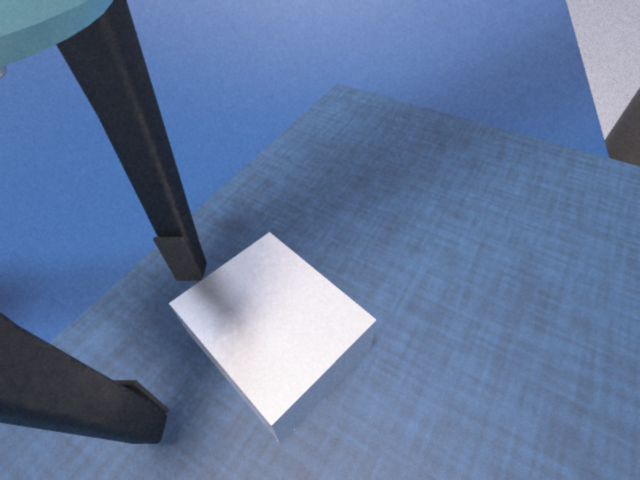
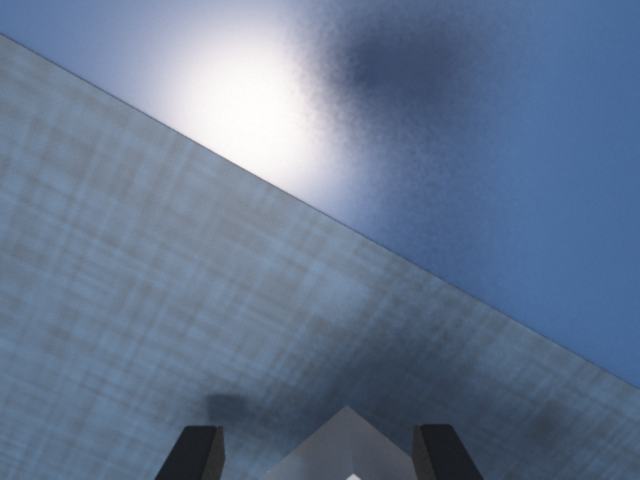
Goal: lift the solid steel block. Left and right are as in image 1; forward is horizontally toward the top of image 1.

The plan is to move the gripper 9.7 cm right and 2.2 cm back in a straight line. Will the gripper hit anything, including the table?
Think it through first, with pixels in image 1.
Path of the gripper's tip: (173, 337) to (425, 392)
Height above the table: 1.5 cm to 1.5 cm
After 1.0 cm, a finger hits the solid steel block at (217, 269).
Answer: Yes.
